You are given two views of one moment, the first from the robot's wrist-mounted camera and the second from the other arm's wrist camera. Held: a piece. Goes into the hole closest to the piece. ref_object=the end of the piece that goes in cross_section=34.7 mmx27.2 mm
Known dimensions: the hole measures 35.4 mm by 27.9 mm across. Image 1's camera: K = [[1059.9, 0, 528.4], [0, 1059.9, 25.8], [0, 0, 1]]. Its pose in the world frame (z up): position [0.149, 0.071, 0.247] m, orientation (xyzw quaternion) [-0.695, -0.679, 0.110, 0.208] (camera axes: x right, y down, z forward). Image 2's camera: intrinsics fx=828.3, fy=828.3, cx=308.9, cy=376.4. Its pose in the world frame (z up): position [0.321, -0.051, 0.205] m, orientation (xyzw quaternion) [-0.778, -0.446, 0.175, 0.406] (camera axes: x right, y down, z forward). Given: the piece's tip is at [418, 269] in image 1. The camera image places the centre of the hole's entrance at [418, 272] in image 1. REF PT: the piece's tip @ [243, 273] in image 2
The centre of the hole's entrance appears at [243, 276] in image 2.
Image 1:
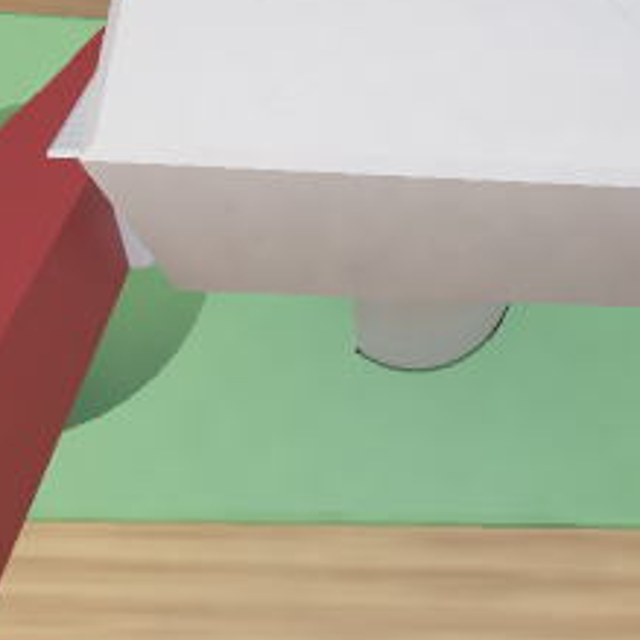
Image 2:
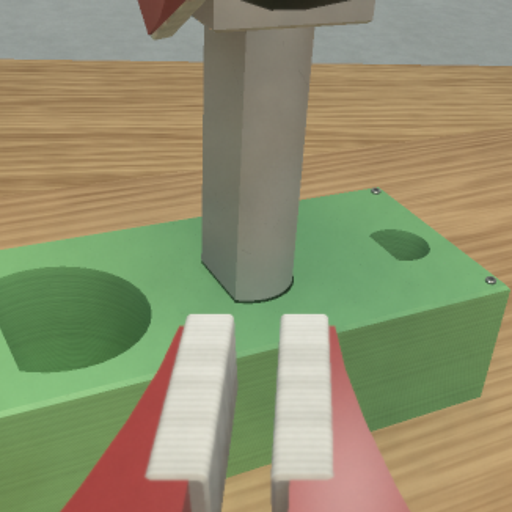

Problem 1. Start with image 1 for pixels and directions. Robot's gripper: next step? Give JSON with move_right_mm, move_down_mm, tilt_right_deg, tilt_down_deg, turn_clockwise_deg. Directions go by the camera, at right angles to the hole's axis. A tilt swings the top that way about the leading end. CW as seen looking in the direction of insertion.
{"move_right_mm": 0.1, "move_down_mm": 0.3, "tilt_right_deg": 0, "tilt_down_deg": 0, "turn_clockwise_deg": 0}
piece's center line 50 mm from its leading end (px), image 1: [430, 185]
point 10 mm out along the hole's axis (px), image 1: [420, 258]
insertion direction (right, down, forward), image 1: [-0.13, 0.44, 0.89]
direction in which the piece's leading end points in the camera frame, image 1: [-0.13, 0.44, 0.89]
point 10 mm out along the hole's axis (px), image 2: [245, 251]
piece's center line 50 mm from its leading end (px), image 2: [249, 137]
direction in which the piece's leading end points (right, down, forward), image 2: [-0.09, 0.79, 0.61]
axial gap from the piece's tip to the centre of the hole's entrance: 0.8 mm
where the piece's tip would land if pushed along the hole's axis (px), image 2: [243, 275]
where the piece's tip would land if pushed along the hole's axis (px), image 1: [417, 270]
